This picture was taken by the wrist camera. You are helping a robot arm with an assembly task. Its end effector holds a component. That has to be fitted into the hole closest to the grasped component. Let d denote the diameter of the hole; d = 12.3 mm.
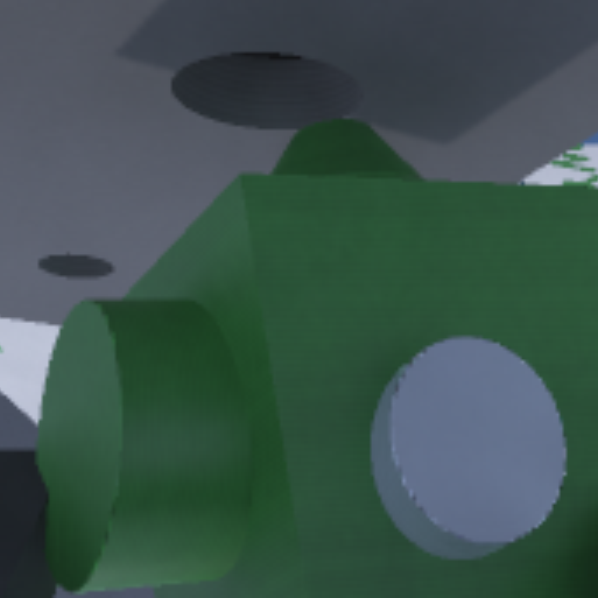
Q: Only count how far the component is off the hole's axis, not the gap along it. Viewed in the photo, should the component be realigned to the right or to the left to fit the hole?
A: Left

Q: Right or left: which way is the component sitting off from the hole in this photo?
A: right

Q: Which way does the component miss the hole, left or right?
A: right

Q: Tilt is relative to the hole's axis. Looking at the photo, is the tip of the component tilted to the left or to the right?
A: To the left.
